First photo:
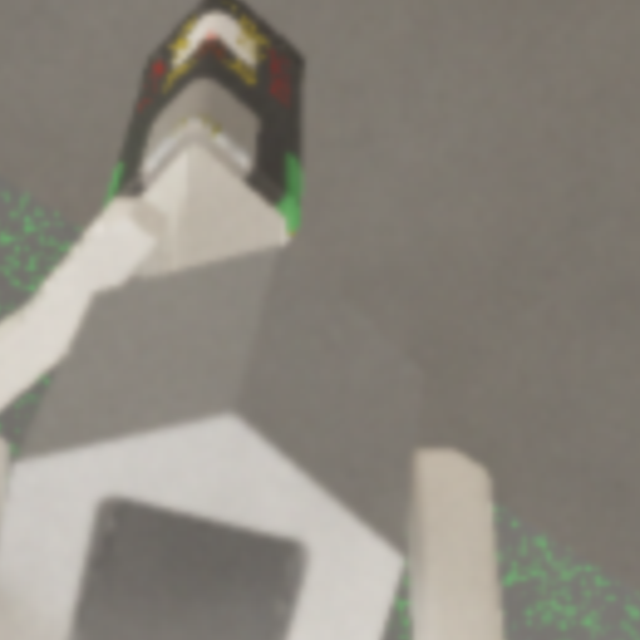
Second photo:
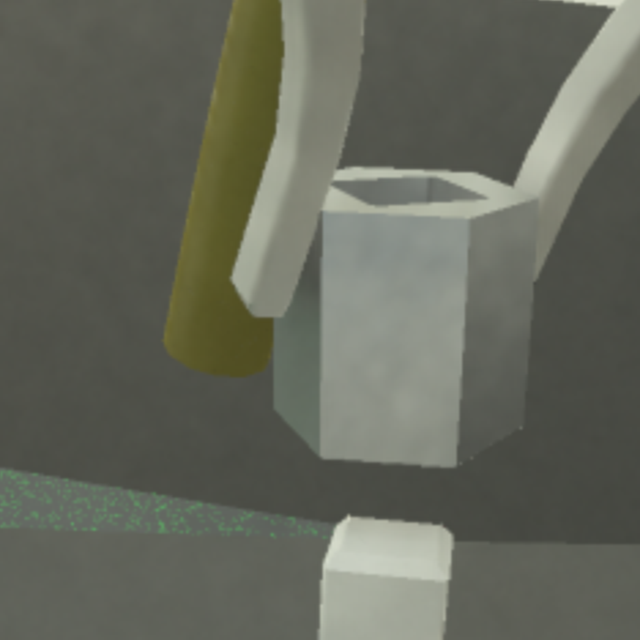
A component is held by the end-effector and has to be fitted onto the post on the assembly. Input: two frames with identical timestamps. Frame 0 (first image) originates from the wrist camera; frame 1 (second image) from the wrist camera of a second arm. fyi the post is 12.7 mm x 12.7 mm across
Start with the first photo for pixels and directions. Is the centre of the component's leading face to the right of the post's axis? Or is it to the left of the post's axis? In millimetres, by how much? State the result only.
5.1 mm right

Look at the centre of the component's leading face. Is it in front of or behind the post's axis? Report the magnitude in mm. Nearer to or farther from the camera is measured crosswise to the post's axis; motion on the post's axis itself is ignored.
8.7 mm in front

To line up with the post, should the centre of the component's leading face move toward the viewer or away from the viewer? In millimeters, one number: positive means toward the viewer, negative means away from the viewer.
-8.7

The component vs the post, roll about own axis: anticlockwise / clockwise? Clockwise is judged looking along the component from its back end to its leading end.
anticlockwise

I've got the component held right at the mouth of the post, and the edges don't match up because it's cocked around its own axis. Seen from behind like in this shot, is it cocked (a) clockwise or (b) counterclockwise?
b

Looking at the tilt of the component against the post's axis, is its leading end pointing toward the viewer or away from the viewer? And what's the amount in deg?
4° toward

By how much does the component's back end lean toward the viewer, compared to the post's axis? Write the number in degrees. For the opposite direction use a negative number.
-4
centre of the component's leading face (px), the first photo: (237,413)
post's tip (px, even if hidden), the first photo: (162,454)
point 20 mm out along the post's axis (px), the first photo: (141,579)
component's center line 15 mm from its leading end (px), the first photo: (208,520)
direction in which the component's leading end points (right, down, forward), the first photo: [0.19, -0.27, 0.94]
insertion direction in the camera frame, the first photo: [0.11, -0.21, 0.97]
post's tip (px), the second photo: (391,538)
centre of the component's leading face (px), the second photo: (397,419)
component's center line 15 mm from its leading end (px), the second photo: (402,286)
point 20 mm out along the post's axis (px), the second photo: (405,349)
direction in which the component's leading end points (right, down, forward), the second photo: [-0.01, 0.91, 0.40]
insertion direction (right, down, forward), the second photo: [-0.05, 0.95, 0.31]
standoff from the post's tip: 9.8 mm
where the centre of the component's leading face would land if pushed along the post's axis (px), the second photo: (391,503)
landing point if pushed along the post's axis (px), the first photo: (242,359)

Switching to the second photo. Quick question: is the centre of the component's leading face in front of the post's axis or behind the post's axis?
behind

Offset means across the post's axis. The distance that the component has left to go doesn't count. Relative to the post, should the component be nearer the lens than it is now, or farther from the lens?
Nearer

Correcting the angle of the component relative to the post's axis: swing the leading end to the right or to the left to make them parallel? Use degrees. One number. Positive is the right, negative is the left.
-2
